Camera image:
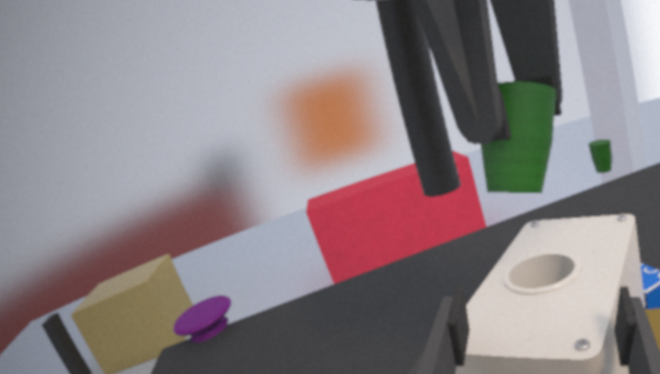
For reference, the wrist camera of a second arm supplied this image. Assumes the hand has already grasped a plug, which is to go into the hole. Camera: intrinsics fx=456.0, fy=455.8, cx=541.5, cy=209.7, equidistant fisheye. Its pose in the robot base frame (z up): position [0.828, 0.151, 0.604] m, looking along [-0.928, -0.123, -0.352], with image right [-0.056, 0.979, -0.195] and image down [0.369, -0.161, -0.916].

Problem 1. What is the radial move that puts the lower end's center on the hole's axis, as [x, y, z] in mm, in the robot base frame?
[-3.3, 2.5, 0.0]
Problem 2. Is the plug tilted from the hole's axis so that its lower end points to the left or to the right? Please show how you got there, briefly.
Lower end at [514, 192]
30 mm back along its center line: [517, 103]
If it were straight, that would be at [494, 104]
The difference has a component of 22.7 px to the right
At about 3.08 px/mm, that's 22.7 / 3.08 = 7.4 mm
Its back end leans asin(7.4 / 30) = 14° that way, so its lower end points to the left
Answer: Left
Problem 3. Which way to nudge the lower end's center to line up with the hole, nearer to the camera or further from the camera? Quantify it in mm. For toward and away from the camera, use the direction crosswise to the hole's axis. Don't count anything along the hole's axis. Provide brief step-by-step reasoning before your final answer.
Lower end at [514, 192], hole at [541, 270]
Gap along the axis ≈ 32.0 mm
Pushed straight in, it lands at [534, 275]
Its miss has a component of 3.7 px nearer to the camera
Scale that way ≈ 1.3 px/mm
Offset = 3.7 / 1.3 = 2.8 mm
Answer: Further, 2.8 mm
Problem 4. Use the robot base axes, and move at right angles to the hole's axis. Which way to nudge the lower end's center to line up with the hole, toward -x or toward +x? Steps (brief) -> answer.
Move to the right ≈ 3.0 mm, along [-0.17, 0.98, 0.00]
Move further from the camera ≈ 2.9 mm, along [-0.98, -0.17, 0.00]
x: 3.0 × -0.17 + 2.9 × -0.98 = -3.4 mm
Answer: -x
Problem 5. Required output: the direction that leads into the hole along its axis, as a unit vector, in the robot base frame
[0.00, 0.00, -1.00]
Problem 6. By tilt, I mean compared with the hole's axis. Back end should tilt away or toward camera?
toward
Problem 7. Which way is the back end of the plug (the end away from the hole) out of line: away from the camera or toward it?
Away from the camera
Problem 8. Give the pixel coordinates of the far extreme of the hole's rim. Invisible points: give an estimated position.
[537, 255]
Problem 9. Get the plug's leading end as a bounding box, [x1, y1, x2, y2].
[487, 192, 542, 193]
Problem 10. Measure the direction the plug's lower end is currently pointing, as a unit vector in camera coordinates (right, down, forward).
[-0.03, 1.00, 0.04]
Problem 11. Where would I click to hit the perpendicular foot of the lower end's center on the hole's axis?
[522, 188]
